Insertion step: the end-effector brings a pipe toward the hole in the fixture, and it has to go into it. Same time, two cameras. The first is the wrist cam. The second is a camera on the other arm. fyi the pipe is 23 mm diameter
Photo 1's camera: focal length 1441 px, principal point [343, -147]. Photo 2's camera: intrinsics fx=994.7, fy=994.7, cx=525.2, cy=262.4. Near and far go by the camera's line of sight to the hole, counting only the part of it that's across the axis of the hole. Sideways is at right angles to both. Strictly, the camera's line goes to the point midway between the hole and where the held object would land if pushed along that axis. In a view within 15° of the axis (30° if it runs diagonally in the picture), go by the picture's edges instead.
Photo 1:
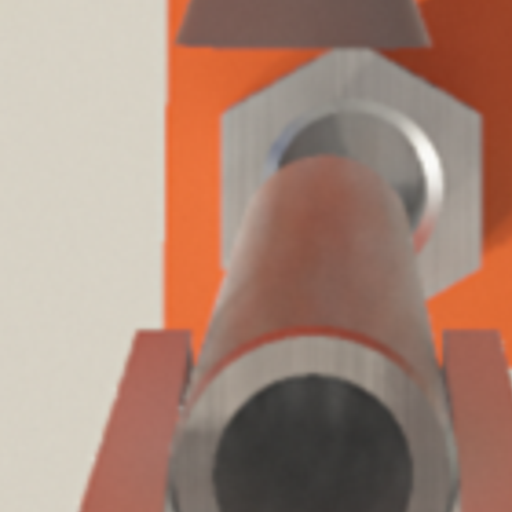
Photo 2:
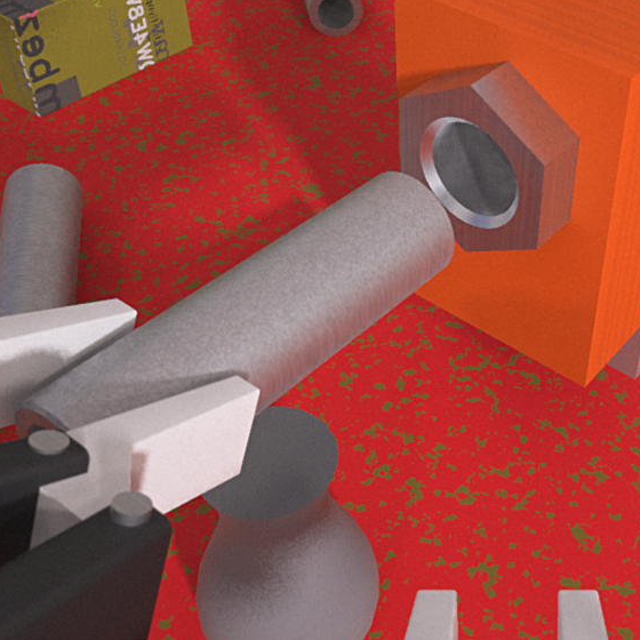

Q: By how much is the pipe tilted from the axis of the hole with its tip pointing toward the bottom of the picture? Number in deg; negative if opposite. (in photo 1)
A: -3
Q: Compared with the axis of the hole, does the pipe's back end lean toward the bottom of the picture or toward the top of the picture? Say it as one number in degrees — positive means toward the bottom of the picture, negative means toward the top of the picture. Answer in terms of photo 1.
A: 3
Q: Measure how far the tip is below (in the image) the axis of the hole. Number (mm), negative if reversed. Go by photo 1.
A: 3.2
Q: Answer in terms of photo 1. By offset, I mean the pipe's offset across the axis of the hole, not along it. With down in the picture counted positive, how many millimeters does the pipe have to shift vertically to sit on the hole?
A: -3.2 mm
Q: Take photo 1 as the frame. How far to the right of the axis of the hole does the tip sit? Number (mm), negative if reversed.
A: -3.8
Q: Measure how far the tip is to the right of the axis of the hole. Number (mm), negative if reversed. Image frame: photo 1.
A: -3.8
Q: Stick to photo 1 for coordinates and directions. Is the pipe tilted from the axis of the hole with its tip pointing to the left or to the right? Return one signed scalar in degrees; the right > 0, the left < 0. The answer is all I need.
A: 1
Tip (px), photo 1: [325, 241]
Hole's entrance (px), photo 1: [351, 190]
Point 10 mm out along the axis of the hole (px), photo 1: [352, 200]
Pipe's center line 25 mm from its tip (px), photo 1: [323, 290]
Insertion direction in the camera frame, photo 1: [-0.01, 0.09, 1.00]
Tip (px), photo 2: [409, 223]
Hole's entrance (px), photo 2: [467, 174]
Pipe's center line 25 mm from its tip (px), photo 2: [323, 284]
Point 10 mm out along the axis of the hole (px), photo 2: [439, 195]
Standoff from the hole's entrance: 24.5 mm
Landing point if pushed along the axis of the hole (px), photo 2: [482, 168]
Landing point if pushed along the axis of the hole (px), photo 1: [326, 212]
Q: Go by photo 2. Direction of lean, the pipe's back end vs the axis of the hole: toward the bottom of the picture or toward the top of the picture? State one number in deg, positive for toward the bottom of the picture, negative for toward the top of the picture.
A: -1
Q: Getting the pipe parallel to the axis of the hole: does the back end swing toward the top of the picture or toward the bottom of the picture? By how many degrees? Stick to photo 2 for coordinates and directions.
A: Down, 1°
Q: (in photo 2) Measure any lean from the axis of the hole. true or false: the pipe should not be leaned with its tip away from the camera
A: true
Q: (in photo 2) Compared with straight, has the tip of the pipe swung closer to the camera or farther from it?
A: farther
